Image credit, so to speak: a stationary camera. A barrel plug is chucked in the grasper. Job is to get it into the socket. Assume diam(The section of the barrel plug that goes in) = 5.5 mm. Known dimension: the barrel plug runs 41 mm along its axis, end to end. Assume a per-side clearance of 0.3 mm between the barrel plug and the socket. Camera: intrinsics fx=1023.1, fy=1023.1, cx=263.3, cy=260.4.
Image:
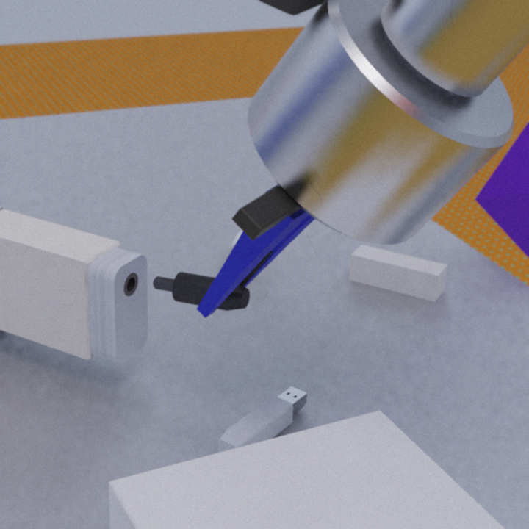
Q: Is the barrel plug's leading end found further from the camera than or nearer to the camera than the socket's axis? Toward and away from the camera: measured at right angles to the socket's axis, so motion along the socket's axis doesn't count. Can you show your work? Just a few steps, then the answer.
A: Tip at (155,282), socket at (131,284)
Gap along the axis ≈ 9.9 mm
Pushed straight in, it lands at (135,276)
Its miss has a component of 1.8 px further from the camera
Scale that way ≈ 1.27 px/mm
Offset = 1.8 / 1.27 = 1.4 mm
Answer: further
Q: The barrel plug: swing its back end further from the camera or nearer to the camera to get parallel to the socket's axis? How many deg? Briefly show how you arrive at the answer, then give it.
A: Tip at (155,282)
30 mm back along its center line: (221,294)
If it were straight, that would be at (218,300)
The difference has a component of 1.7 px further from the camera
At about 1.13 px/mm, that's 1.7 / 1.13 = 1.5 mm
Its back end leans asin(1.5 / 30) = 3° that way, so its tip points nearer to the camera
Answer: nearer, 3°
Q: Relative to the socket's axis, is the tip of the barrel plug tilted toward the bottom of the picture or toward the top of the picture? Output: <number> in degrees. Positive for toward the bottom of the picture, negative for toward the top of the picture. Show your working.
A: Tip at (155,282)
30 mm back along its center line: (221,294)
If it were straight, that would be at (218,300)
The difference has a component of 7.5 px toward the top of the picture
At about 2.51 px/mm, that's 7.5 / 2.51 = 3.0 mm
Its back end leans asin(3.0 / 30) = 6° that way, so its tip points toward the bottom of the picture
Answer: 6
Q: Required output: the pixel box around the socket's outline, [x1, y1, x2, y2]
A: [126, 277, 135, 291]
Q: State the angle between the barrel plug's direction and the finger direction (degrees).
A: 52°
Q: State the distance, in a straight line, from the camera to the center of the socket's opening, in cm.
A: 42.5 cm
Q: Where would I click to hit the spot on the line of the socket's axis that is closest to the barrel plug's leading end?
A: (150,290)
